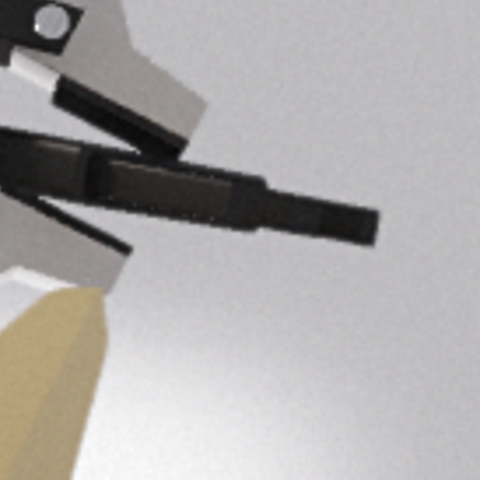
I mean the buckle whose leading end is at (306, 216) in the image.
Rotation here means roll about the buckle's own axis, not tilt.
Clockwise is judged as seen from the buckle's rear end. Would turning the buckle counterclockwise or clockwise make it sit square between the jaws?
counterclockwise
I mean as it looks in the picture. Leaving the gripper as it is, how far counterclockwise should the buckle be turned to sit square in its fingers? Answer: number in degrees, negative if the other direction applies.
-19
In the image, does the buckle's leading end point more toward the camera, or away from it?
toward
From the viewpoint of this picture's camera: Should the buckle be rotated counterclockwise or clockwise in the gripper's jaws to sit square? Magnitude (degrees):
clockwise, 19°
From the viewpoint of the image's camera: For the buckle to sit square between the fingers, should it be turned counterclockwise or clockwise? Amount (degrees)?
clockwise, 19°
